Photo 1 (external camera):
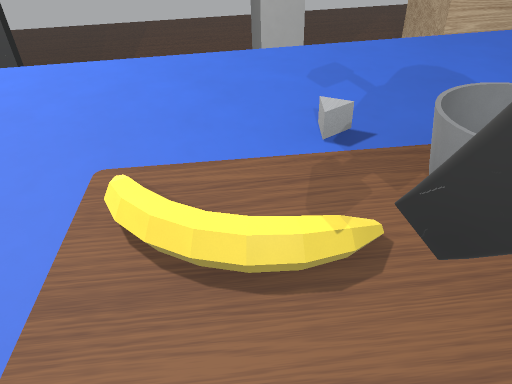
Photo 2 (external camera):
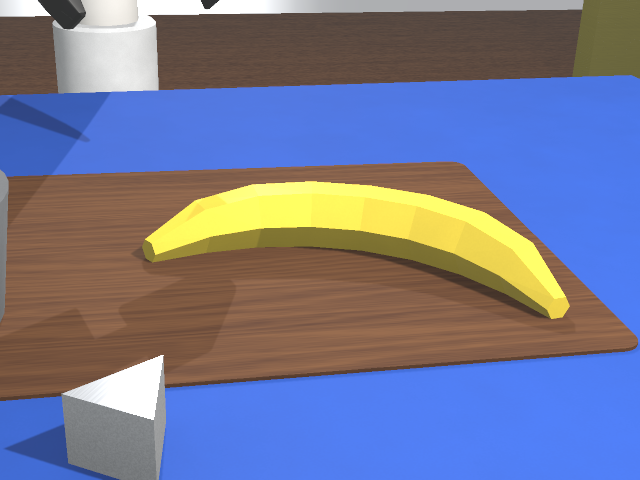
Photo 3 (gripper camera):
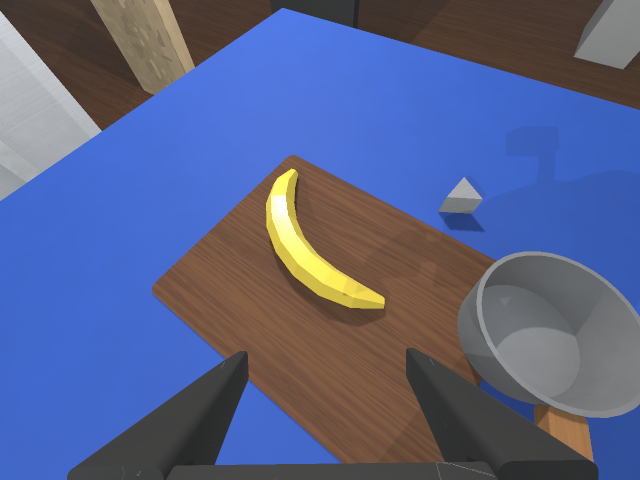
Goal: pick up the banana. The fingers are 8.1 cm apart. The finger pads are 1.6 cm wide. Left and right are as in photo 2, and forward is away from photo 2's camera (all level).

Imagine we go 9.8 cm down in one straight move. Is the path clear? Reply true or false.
false
